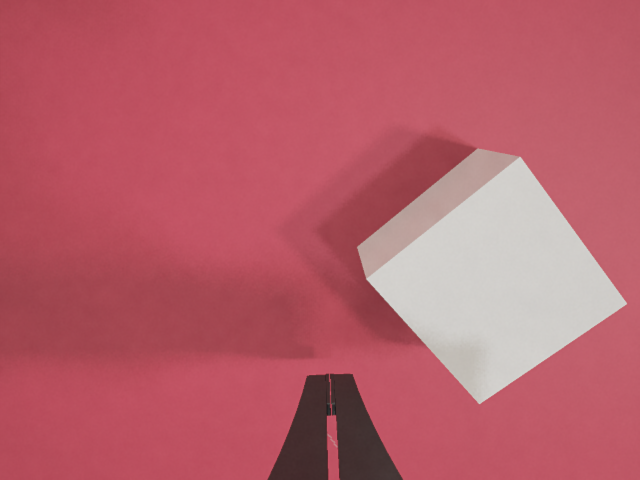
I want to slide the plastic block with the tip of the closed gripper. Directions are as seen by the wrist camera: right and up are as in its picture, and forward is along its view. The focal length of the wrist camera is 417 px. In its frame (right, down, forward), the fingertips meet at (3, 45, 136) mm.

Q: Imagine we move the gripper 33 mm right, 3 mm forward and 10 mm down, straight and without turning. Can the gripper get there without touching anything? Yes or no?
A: Yes

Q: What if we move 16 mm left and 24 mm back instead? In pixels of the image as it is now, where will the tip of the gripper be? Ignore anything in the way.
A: (270, 408)

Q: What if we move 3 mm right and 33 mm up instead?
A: (340, 276)

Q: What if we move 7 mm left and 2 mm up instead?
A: (307, 372)

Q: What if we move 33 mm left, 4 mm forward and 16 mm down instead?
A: (231, 421)
